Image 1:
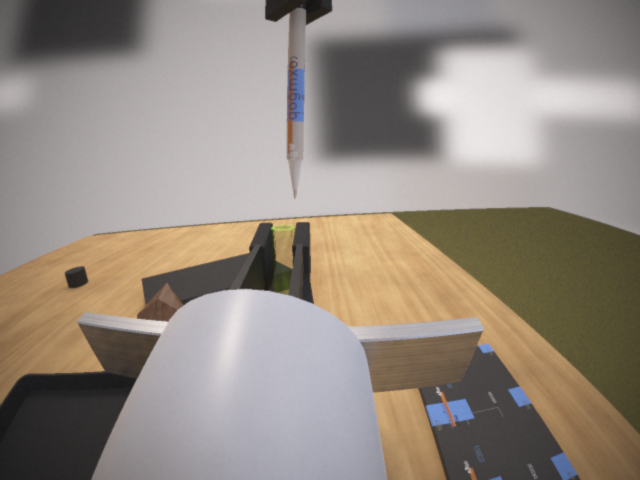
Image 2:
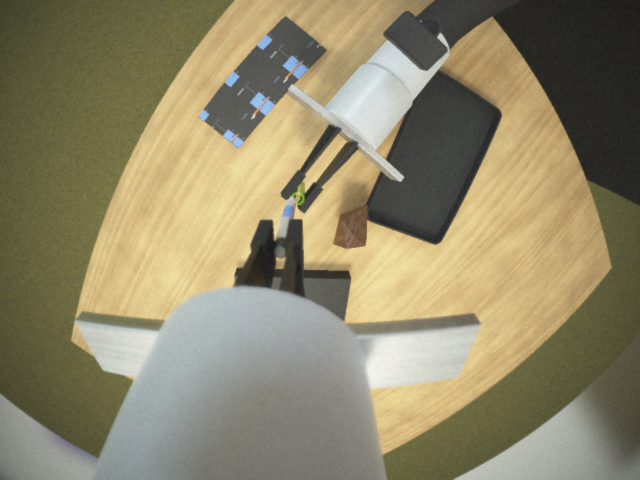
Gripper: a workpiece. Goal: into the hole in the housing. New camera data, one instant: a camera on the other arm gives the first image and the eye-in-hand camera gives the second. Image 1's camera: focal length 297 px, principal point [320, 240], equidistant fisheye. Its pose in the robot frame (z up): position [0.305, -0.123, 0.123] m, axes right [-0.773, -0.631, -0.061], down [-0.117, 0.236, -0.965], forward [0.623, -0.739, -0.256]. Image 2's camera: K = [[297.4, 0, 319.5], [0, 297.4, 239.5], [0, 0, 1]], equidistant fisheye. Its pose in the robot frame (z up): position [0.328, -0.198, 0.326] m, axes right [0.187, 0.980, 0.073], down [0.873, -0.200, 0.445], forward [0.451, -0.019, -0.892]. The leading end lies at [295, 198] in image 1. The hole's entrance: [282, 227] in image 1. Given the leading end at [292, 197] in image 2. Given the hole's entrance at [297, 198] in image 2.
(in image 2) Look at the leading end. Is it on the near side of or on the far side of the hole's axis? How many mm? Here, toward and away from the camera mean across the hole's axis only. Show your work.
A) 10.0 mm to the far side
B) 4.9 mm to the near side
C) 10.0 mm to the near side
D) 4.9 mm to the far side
Image 2: leading end at [292, 197], hole at [297, 198]
Image 1: leading end at [295, 198], hole at [282, 227]
Let g be the gap along the axis, d the offset away from image 2's camera, and s the offset to the right in image 2
s ≈ -4.3 mm
In image 2 it looks -0.8 mm out along the axis: 0.3 g + 0.95 d + 0.03 s = -0.8
In image 1 it looks 12.5 mm out along the axis: 0.98 g + 0.19 d - 0.07 s = 12.5
Solving: g = 13.4 mm, d = -4.9 mm
So: B

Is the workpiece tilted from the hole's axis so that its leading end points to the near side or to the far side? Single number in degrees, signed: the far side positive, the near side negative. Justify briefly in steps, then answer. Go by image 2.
Leading end at [292, 197]
50 mm back along its center line: [287, 218]
If it were straight, that would be at [287, 220]
The difference has a component of 2.3 px to the near side
At about 1.52 px/mm, that's 2.3 / 1.52 = 1.5 mm
Its tail end leans asin(1.5 / 50) = 2° that way, so its leading end points to the far side
So: 2
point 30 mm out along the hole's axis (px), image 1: [281, 161]
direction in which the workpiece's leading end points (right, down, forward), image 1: [-0.01, 0.96, 0.27]
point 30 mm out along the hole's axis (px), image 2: [295, 210]
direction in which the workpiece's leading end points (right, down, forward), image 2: [-0.03, -0.39, 0.92]
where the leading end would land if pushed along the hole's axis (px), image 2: [293, 192]
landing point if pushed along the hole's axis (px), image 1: [295, 228]

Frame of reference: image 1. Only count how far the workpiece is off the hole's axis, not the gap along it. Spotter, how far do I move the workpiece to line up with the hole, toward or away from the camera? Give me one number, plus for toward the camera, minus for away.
-2.8 mm

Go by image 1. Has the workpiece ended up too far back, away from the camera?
No
